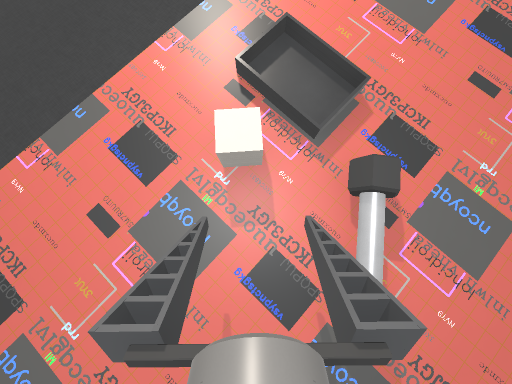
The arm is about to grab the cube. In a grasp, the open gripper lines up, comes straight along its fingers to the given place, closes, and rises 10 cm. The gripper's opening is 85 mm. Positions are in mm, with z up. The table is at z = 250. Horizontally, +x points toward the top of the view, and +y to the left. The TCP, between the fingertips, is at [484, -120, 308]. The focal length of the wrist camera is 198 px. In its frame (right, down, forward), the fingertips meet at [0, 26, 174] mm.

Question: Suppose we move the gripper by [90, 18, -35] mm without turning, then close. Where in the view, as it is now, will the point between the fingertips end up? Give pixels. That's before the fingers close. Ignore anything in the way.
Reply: [240, 141]

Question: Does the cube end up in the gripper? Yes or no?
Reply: Yes

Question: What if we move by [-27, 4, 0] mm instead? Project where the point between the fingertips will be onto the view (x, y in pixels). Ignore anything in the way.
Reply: [251, 252]

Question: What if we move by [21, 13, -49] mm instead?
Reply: [244, 204]

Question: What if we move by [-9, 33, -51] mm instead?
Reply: [227, 230]

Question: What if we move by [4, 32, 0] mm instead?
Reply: [220, 216]

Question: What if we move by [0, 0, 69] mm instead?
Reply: [256, 216]

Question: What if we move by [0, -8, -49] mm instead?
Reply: [263, 222]

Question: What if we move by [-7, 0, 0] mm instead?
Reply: [256, 229]
